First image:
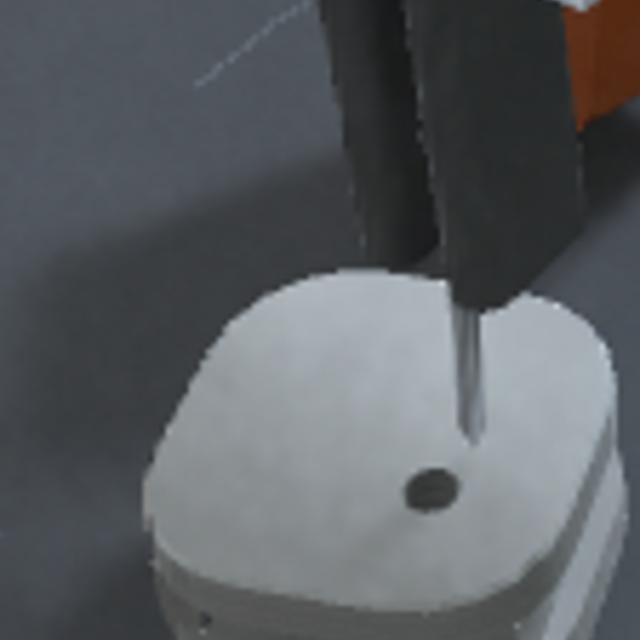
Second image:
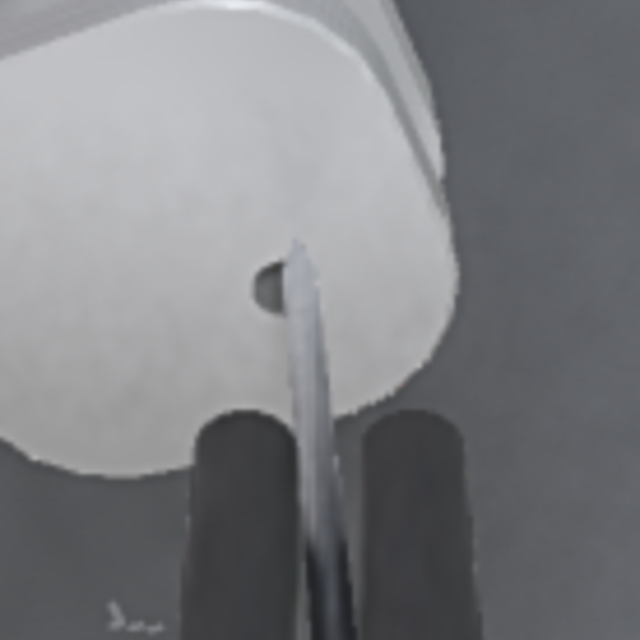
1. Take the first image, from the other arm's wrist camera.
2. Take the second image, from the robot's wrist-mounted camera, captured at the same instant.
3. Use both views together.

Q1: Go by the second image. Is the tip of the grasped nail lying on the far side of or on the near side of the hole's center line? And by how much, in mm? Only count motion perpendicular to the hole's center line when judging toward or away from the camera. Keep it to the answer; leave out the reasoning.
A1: Near side, 4.0 mm
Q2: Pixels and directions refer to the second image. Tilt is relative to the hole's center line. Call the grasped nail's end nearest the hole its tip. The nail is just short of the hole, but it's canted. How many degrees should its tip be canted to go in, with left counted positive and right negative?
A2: -3.4°
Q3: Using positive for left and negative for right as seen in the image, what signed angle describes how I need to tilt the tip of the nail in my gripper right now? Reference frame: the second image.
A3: -3.4°
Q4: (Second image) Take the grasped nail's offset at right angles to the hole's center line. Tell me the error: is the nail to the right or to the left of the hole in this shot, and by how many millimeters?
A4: To the right, 0.6 millimeters
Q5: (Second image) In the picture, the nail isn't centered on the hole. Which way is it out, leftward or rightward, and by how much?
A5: Rightward, 0.6 mm
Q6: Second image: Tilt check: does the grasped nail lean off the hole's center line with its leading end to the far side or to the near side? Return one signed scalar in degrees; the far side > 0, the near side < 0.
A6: 0.2
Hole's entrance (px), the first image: (431, 490)
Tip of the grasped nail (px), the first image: (474, 451)
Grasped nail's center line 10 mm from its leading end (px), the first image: (467, 355)
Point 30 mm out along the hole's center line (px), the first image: (383, 172)
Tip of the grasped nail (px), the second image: (296, 239)
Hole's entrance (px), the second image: (285, 288)
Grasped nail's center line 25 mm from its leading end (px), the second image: (331, 613)
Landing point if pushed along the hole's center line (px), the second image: (296, 231)
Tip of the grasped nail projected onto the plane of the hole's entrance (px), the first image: (475, 457)
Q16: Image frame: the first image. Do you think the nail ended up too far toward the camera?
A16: No
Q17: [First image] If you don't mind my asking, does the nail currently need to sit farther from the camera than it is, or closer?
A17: closer
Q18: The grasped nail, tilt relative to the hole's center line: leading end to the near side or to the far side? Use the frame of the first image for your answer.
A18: Far side
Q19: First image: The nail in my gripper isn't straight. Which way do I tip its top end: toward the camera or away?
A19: Away from the camera.
